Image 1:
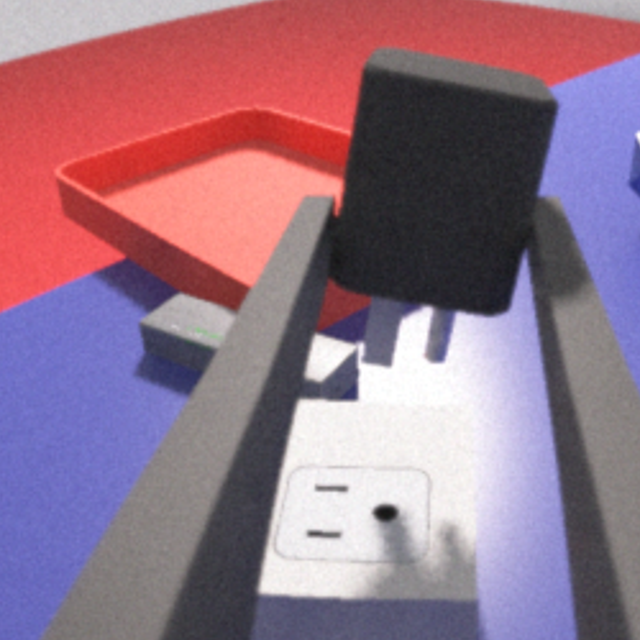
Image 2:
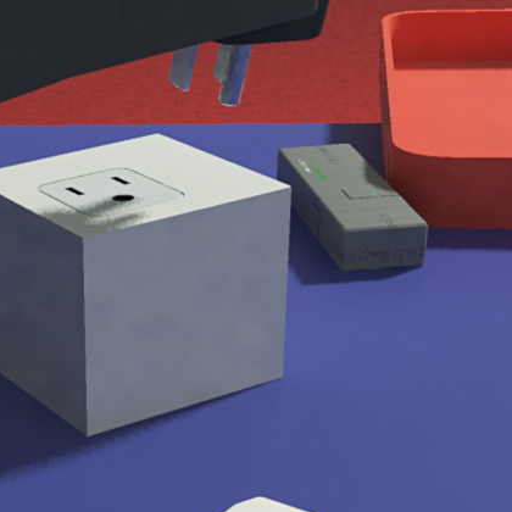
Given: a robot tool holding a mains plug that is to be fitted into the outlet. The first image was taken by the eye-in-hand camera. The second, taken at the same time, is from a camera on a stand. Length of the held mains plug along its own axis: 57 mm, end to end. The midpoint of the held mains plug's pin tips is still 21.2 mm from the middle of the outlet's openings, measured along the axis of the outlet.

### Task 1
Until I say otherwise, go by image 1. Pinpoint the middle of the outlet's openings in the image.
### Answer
(354, 511)
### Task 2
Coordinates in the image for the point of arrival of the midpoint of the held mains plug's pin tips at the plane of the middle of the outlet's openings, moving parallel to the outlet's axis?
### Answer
(407, 437)
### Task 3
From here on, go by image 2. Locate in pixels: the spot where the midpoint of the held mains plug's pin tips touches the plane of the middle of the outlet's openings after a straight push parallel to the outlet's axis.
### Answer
(211, 182)
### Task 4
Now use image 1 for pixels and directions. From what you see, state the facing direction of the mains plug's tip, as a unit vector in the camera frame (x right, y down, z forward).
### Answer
[-0.20, 0.93, 0.32]
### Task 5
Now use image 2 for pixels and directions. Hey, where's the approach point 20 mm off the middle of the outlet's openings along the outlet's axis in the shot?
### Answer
(108, 107)
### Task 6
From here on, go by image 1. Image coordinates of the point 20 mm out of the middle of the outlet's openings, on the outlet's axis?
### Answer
(347, 431)
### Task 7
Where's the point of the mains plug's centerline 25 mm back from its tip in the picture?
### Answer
(427, 238)
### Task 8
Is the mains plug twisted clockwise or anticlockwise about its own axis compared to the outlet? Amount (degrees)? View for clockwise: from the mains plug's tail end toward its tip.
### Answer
0 degrees
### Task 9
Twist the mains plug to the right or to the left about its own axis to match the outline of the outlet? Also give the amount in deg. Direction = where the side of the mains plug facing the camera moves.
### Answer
0 degrees
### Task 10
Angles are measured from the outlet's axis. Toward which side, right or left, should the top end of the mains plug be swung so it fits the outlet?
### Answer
left
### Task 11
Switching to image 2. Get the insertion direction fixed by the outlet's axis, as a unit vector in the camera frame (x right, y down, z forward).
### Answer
[0.07, 0.88, 0.47]
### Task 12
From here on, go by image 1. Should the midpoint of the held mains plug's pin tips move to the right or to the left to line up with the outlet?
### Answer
left
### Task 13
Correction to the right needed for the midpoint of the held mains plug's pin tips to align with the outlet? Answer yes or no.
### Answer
no
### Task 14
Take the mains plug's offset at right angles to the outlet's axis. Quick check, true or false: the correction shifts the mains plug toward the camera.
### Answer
True
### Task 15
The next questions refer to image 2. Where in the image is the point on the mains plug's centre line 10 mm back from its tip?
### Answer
(223, 50)
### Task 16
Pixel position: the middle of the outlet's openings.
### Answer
(109, 191)
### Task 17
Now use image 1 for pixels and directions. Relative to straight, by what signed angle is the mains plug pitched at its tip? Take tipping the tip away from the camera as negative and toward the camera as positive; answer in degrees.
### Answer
+5°
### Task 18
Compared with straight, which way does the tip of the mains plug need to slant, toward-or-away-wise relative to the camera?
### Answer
Away from the camera
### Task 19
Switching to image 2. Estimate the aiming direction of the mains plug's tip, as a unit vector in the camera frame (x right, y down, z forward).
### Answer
[-0.12, 0.81, 0.57]
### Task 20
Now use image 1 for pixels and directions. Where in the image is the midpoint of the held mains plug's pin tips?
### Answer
(404, 355)
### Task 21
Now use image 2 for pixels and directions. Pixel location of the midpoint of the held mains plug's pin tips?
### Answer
(213, 92)
